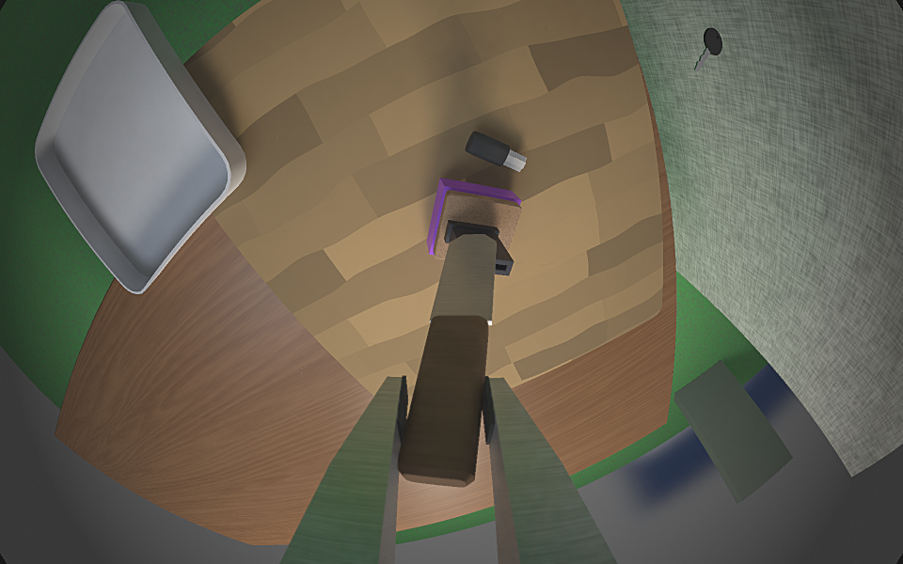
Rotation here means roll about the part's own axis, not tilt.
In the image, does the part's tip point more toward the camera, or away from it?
away

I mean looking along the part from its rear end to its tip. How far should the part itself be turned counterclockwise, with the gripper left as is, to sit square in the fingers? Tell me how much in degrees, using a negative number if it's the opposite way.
-9

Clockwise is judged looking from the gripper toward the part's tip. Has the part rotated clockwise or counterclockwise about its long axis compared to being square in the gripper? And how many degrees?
9 deg counterclockwise
